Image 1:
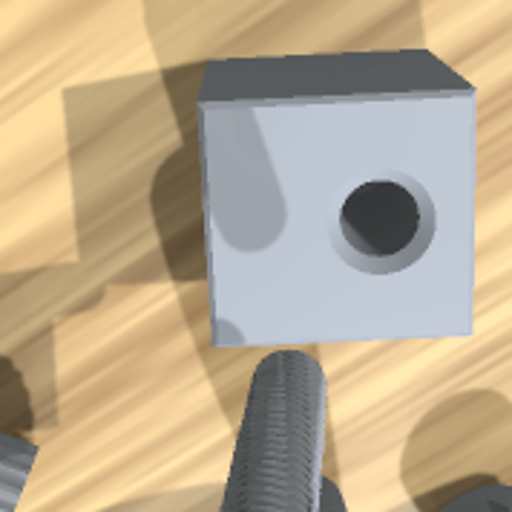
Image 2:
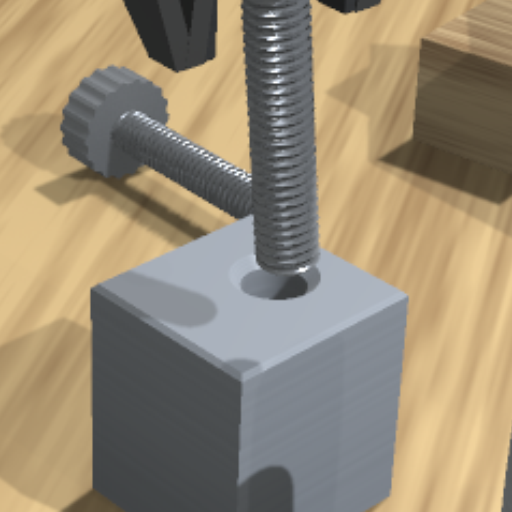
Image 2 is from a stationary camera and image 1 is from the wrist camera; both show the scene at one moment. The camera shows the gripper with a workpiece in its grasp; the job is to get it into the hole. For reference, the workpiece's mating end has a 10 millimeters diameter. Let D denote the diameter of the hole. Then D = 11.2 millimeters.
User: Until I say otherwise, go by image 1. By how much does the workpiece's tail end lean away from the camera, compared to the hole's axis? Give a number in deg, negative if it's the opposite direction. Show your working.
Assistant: Tip at (289, 382)
30 mm back along its center line: (270, 507)
If it were straight, that would be at (300, 510)
The difference has a component of 7.6 px nearer to the camera
At about 8.69 px/mm, that's 7.6 / 8.69 = 0.9 mm
Its tail end leans asin(0.9 / 30) = 2° that way, so its tip points further from the camera
Answer: -2

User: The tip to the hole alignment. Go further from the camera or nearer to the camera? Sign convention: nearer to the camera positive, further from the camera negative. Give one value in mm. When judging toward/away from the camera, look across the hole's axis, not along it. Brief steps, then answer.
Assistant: Image 1: tip at (289, 382), hole at (381, 222)
Image 2: tip at (287, 258), hole at (274, 275)
Let g be the gap along the axis, d the offset away from image 1's camera, and s the offset to the right in image 1
s ≈ -16.7 mm
In image 1 it looks 14.4 mm out along the axis: 0.31 g + 0.93 d + 0.17 s = 14.4
In image 2 it looks 2.6 mm out along the axis: 0.85 g - 0.29 d + 0.44 s = 2.6
Solving: g = 16.2 mm, d = 13.1 mm
Answer: 13.1

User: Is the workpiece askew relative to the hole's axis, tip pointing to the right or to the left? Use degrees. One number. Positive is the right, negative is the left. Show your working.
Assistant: Tip at (289, 382)
30 mm back along its center line: (270, 507)
If it were straight, that would be at (300, 510)
The difference has a component of 29.5 px to the left
At about 9.75 px/mm, that's 29.5 / 9.75 = 3.0 mm
Its tail end leans asin(3.0 / 30) = 6° that way, so its tip points to the right
Answer: 6
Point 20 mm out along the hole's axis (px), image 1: (401, 270)
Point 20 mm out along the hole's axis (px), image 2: (279, 169)
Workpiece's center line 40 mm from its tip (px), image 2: (277, 24)
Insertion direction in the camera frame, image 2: [-0.01, 0.86, 0.52]
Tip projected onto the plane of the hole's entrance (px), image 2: (282, 346)
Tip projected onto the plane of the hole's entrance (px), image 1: (285, 334)

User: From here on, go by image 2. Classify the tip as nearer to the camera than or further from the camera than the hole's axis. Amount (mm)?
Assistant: Nearer, 21.2 mm

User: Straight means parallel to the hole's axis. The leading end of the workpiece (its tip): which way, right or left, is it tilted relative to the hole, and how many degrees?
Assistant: Right, 5°

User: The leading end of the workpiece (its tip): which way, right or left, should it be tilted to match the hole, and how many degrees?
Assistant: Left, 5°
